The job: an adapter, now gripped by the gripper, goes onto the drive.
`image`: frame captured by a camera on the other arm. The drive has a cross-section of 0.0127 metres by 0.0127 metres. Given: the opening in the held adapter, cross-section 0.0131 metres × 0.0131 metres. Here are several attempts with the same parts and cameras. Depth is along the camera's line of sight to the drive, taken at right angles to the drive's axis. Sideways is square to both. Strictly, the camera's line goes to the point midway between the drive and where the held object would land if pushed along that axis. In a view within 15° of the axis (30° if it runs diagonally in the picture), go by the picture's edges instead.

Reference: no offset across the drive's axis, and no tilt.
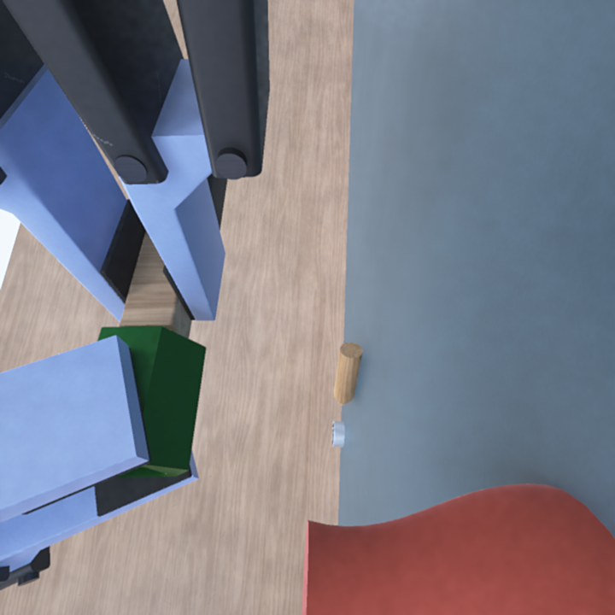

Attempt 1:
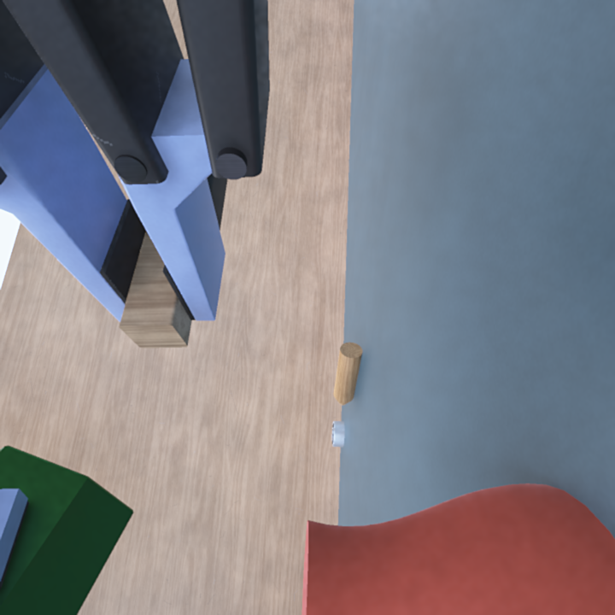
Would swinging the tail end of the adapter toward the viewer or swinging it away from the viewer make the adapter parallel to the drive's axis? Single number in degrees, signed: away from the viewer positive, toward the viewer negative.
7
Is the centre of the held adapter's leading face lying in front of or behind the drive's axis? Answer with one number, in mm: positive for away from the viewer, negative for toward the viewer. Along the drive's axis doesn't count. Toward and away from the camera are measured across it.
-8.2
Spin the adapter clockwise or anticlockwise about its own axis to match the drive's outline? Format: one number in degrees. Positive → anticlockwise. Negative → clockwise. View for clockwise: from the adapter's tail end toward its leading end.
16
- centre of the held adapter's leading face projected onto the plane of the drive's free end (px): (113, 314)

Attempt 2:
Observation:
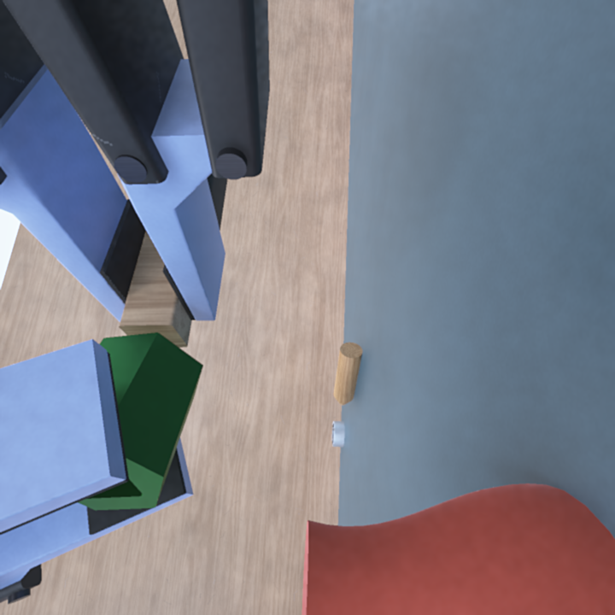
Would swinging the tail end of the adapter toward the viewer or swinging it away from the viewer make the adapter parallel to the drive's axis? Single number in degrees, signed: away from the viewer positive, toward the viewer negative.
19
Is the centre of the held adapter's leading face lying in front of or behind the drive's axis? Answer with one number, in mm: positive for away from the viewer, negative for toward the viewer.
2.6
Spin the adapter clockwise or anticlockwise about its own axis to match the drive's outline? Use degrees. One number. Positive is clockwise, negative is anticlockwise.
8
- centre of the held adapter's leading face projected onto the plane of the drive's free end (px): (158, 341)

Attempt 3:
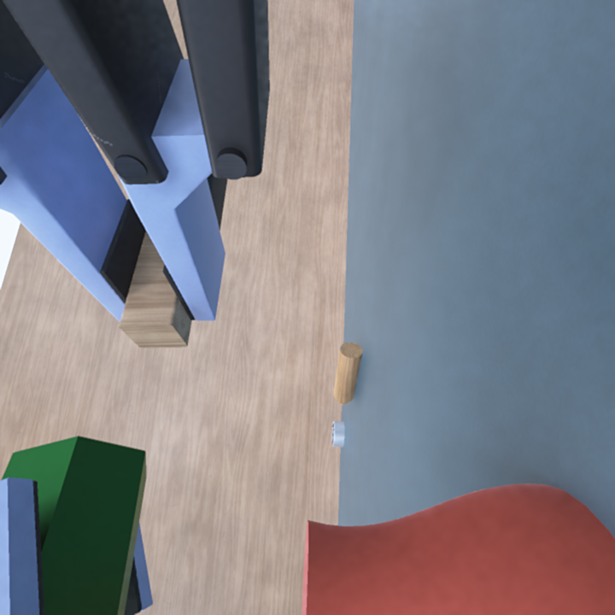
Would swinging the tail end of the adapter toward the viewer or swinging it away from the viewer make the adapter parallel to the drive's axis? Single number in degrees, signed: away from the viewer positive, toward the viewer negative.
16
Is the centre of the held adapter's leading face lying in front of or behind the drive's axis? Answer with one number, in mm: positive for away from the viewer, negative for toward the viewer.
3.8
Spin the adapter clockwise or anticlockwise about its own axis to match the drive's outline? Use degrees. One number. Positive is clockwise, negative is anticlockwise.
11
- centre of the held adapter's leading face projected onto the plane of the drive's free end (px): (121, 337)

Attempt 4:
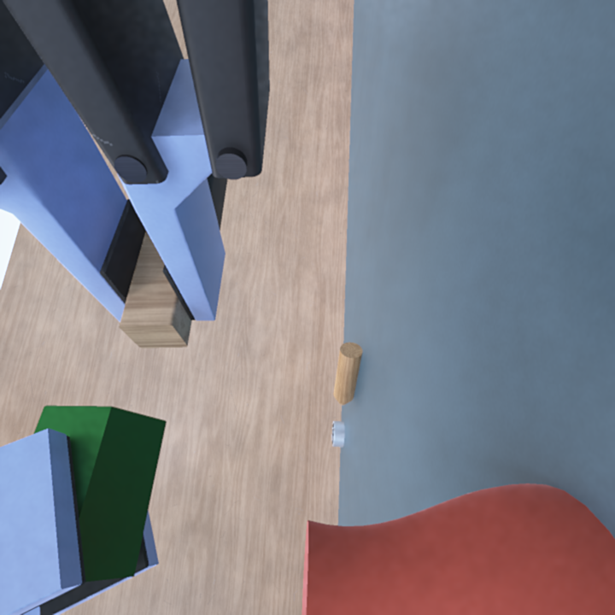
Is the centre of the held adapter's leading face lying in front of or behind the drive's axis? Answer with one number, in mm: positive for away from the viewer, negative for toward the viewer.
2.9
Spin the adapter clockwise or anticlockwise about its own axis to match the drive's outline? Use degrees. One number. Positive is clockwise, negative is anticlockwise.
0
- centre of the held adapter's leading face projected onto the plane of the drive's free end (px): (129, 337)

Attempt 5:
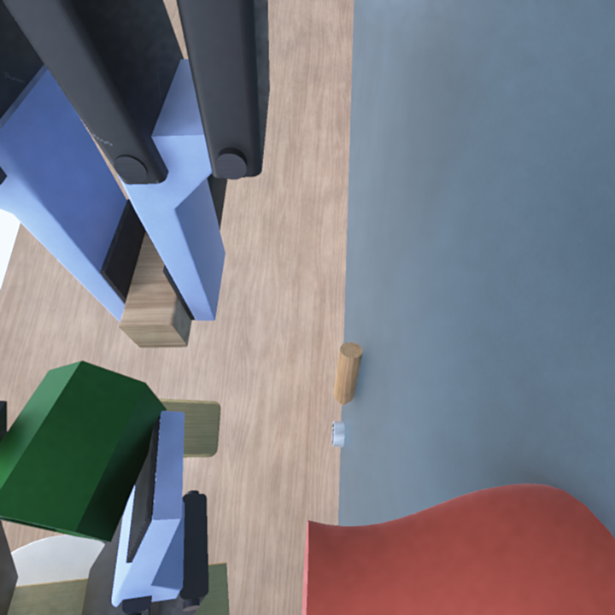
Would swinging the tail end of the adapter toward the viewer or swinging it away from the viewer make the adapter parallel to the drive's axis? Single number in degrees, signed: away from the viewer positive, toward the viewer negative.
3
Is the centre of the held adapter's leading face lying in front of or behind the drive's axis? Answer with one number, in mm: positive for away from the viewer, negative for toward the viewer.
3.7
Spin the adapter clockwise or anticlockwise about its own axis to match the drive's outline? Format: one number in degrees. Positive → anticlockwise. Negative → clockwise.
-31
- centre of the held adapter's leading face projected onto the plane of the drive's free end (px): (125, 338)

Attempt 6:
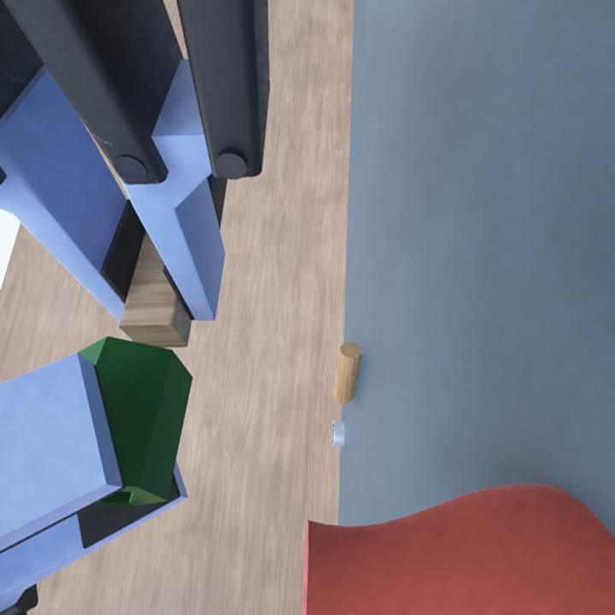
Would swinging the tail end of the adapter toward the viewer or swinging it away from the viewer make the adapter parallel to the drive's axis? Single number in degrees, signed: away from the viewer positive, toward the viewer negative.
6
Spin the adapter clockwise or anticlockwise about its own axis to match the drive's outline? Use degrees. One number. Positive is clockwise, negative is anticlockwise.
-27
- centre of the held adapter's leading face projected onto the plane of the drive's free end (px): (143, 336)

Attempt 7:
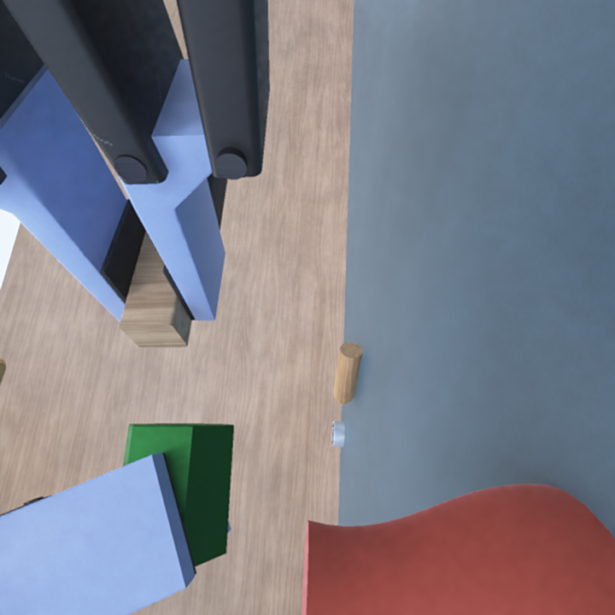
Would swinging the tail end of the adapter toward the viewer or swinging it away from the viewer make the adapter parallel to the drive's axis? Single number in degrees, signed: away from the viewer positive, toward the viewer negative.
-13
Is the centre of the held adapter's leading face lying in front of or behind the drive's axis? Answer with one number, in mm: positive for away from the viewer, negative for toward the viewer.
8.0
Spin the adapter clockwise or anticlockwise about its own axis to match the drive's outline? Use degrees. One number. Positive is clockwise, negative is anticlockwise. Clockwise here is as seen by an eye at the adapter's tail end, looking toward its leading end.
0
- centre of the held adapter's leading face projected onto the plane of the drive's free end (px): (192, 354)
